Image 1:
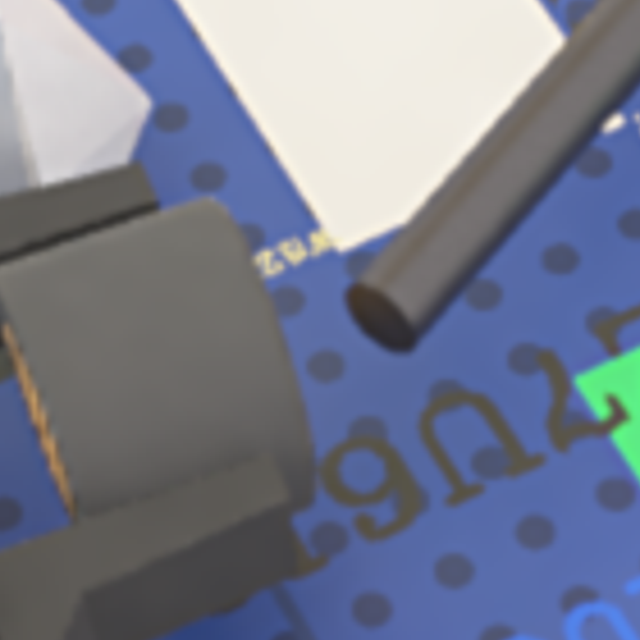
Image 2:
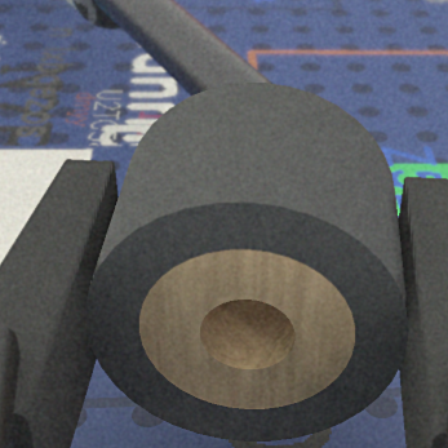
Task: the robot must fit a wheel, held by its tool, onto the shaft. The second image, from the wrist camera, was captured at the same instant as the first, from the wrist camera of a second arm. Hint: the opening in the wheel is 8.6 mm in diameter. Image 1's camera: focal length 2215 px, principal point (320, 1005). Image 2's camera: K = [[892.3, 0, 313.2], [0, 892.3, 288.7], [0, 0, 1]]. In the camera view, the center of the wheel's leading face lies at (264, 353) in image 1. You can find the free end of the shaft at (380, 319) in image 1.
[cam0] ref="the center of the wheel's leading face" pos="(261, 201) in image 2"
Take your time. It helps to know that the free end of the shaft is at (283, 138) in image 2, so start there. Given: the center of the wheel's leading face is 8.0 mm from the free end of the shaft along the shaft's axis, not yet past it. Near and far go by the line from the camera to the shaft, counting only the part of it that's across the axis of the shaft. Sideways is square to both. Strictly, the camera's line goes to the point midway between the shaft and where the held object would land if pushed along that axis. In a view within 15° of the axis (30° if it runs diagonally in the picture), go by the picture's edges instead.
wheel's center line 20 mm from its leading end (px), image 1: (59, 425)
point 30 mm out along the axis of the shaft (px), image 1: (176, 552)
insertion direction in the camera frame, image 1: [0.60, -0.76, 0.25]
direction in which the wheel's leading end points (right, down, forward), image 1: [0.93, -0.35, 0.08]
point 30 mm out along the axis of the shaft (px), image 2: (440, 280)
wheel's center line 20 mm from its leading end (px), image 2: (248, 324)
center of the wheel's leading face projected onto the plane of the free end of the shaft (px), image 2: (228, 166)
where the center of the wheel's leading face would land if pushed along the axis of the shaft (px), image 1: (317, 294)

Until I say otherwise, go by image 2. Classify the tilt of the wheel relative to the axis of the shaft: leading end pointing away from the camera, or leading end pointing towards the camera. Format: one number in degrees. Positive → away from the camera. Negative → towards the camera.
21

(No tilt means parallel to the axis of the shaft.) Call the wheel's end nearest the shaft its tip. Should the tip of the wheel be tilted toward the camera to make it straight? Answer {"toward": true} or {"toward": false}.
{"toward": true}

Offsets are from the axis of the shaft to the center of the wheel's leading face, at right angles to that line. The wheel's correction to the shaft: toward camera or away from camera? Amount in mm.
Away from camera, 3.1 mm.

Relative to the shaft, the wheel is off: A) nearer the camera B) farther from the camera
A

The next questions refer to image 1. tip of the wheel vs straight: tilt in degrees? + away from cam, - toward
-16°
